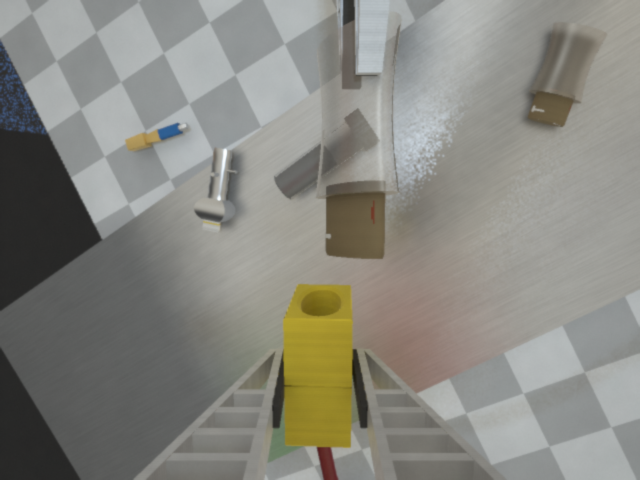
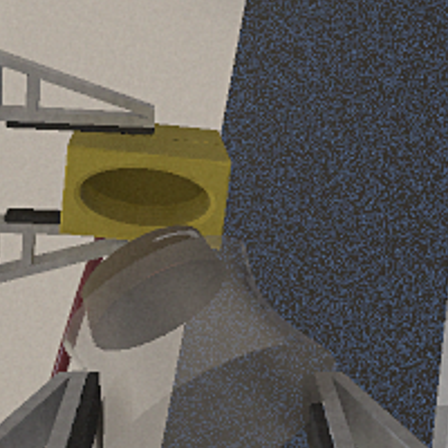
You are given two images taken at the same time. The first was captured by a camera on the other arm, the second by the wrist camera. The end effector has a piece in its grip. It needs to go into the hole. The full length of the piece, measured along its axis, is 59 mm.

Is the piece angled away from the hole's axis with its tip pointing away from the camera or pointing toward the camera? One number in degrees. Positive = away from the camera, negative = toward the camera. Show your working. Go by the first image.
If it were straight, the piece would be seen about 78° from end-on
It's seen about 86° from end-on
Its back end leans 86 - 78 = 8° away from the camera, so its tip points toward the camera
=> -8

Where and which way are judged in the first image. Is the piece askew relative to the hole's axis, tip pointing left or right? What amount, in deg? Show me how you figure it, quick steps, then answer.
Tip at (353, 256)
30 mm back along its center line: (354, 146)
If it were straight, that would be at (354, 144)
The difference has a component of 0.3 px right
At about 3.76 px/mm, that's 0.3 / 3.76 = 0.1 mm
Its back end leans asin(0.1 / 30) = 0° that way
=> 0°

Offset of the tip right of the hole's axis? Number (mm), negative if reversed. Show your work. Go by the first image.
Tip at (353, 256), hole at (321, 299)
Gap along the axis ≈ 12.3 mm
Pushed straight in, it lands at (352, 299)
Its miss has a component of 31.3 px right
Scale that way ≈ 3.59 px/mm
Offset = 31.3 / 3.59 = 8.7 mm
=> 8.7

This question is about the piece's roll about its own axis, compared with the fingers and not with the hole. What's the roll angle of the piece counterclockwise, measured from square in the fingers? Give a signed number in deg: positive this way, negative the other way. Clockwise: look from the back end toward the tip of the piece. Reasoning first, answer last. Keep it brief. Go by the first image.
Across its tip, its midline runs from (339, 257) to (366, 256)
Square in the fingers, that would run from (336, 256) to (370, 256)
So it's rolled about 28° counterclockwise
=> 28

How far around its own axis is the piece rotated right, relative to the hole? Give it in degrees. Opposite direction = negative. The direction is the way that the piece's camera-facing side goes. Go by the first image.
35

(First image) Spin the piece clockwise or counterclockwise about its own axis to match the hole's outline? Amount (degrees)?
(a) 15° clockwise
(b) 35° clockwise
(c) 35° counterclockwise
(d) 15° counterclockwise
b
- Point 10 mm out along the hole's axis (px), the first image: (321, 264)
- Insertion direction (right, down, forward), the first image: [0.00, 0.98, 0.17]
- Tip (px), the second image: (141, 263)
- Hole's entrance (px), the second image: (145, 198)
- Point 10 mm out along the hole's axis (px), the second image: (145, 212)
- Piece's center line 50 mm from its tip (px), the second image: (199, 394)
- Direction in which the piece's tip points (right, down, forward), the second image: [-0.21, -0.20, 0.96]
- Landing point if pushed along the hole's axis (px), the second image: (141, 243)
